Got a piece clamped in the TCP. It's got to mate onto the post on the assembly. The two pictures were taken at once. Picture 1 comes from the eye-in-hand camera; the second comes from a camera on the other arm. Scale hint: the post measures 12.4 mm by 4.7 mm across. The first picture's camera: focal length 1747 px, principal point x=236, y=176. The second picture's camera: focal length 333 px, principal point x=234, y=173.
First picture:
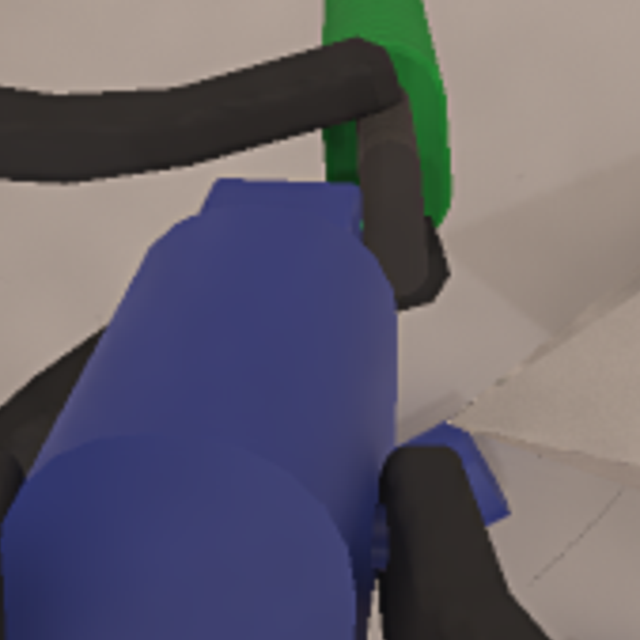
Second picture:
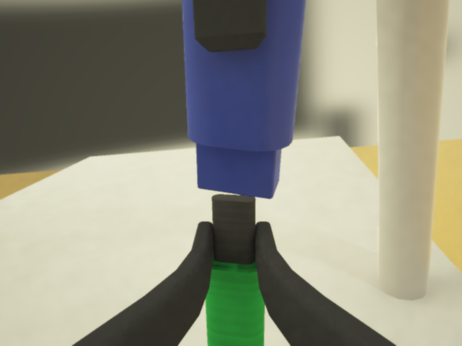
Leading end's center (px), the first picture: x=286, y=298
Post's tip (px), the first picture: x=393, y=219
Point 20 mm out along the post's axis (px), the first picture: x=403, y=314
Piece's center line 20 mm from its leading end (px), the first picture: x=246, y=427
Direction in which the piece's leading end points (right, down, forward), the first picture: [0.15, -0.34, 0.93]
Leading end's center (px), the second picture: x=239, y=184
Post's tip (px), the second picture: x=233, y=197
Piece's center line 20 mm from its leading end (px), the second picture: x=241, y=104
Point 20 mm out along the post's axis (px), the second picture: x=232, y=126
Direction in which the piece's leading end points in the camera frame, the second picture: [-0.02, 0.91, 0.42]
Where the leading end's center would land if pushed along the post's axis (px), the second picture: x=239, y=210
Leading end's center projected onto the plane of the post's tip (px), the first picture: x=289, y=265
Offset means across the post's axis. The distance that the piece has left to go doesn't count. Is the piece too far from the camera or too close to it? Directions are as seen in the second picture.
Too close to the camera, by 9 mm.
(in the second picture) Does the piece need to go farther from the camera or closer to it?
Farther from the camera, by 9 mm.
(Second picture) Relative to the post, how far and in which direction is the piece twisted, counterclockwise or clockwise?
It's twisted 6° clockwise.
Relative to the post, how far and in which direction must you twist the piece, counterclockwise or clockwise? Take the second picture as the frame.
Twist it 6° counterclockwise.
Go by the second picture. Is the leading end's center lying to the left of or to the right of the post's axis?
Right
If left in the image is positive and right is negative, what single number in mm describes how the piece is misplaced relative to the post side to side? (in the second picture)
-2 mm
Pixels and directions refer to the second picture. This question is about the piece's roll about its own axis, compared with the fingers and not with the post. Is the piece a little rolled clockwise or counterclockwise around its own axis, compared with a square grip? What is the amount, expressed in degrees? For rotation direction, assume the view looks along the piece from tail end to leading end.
1° counterclockwise
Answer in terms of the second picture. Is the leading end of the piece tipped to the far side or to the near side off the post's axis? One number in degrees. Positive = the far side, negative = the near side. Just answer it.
6
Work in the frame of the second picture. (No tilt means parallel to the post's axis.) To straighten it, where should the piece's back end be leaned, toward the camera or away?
It should be leaned away from the camera.
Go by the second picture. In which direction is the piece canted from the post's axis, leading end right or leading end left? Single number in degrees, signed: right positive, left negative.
-2
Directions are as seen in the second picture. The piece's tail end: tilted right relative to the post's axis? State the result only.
Yes
